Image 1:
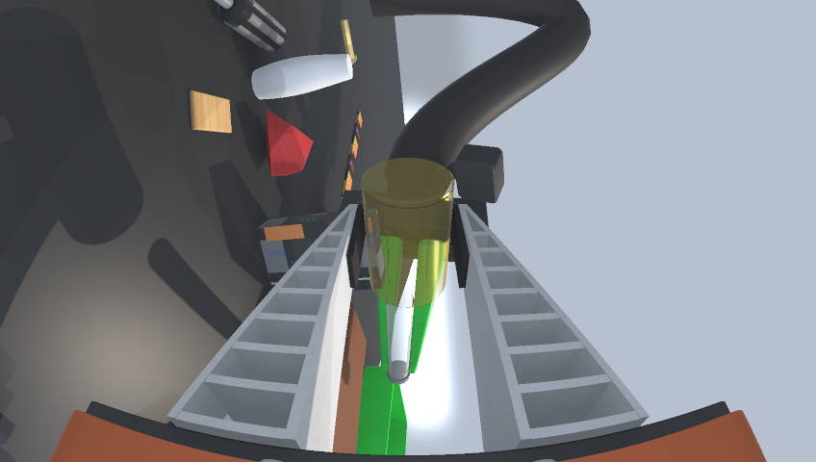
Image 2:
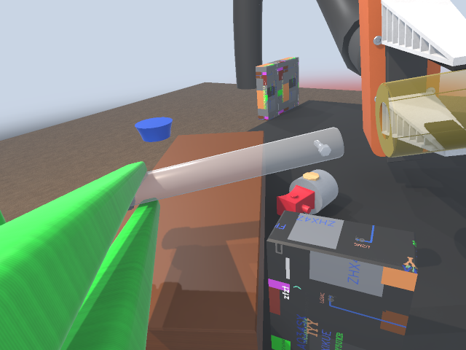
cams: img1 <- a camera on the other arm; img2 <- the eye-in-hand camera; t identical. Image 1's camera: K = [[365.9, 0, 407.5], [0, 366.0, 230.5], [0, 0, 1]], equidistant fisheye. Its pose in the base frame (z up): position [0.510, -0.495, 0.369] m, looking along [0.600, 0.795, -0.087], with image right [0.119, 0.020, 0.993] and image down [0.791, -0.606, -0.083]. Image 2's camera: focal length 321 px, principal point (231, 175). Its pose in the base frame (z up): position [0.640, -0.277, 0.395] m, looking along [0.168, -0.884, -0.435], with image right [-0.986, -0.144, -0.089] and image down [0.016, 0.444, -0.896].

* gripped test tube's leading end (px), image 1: (400, 299)
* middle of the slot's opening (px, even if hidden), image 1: (407, 279)
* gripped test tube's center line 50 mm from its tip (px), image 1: (399, 348)
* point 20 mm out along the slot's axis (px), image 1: (407, 314)
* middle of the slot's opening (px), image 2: (384, 121)
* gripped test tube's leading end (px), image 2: (339, 141)
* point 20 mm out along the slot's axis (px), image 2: (328, 129)
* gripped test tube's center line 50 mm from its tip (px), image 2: (209, 172)
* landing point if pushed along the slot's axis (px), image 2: (389, 134)
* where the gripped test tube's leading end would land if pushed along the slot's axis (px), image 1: (399, 268)

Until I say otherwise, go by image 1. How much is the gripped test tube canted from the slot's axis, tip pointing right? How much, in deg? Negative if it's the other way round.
1

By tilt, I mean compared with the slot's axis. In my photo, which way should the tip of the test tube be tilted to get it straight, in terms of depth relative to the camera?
Away from the camera

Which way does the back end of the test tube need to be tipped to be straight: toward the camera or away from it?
The back end needs to be tipped toward the camera.

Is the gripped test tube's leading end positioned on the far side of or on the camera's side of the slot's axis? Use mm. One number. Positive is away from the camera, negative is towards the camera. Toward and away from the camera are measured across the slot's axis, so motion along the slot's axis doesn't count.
6.1
